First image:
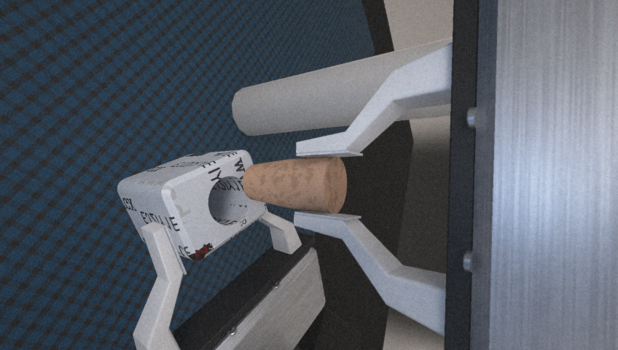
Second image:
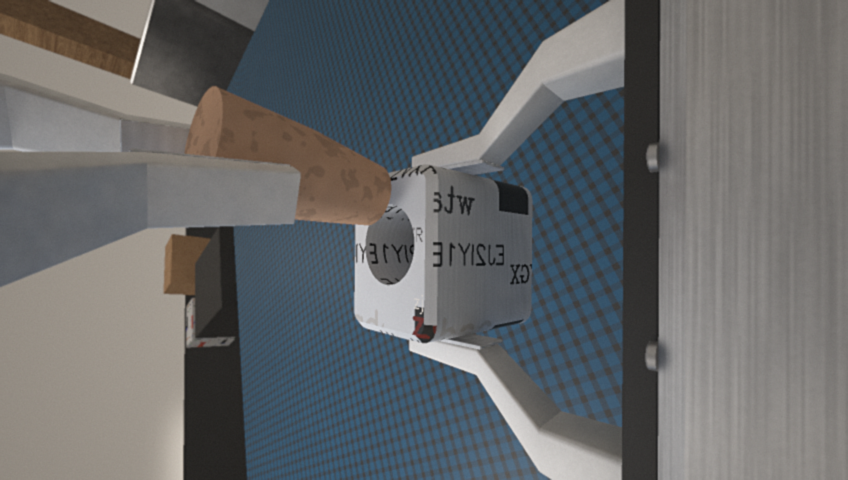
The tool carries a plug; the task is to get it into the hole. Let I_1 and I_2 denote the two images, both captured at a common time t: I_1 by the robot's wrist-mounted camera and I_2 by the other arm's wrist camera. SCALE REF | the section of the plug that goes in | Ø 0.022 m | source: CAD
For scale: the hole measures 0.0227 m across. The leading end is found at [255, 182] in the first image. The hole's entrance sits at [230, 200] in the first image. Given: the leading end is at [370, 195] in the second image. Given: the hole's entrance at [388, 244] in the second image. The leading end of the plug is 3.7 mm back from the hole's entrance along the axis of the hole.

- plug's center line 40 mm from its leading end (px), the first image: [329, 184]
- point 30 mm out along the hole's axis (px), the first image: [278, 205]
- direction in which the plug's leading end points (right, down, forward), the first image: [-0.87, -0.03, 0.49]
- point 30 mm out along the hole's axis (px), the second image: [281, 241]
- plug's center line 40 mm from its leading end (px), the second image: [216, 149]
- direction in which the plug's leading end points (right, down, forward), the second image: [0.68, 0.13, 0.72]
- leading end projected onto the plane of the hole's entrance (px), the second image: [381, 196]
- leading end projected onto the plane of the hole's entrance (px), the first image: [250, 182]
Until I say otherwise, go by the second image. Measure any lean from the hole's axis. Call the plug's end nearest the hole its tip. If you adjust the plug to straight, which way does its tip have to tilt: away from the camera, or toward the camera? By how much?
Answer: Toward the camera, 3 degrees
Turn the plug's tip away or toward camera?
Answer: toward
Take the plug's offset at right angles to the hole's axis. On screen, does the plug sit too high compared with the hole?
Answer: Yes
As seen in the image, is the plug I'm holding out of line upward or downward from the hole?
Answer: upward
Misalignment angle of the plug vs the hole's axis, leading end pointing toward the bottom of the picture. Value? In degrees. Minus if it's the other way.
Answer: 7
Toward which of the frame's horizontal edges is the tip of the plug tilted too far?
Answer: Toward the bottom edge
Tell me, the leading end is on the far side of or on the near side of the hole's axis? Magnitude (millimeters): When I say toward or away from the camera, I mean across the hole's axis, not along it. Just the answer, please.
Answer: far side, 4.8 mm
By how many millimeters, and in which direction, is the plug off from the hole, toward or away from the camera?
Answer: 4.8 mm away from the camera
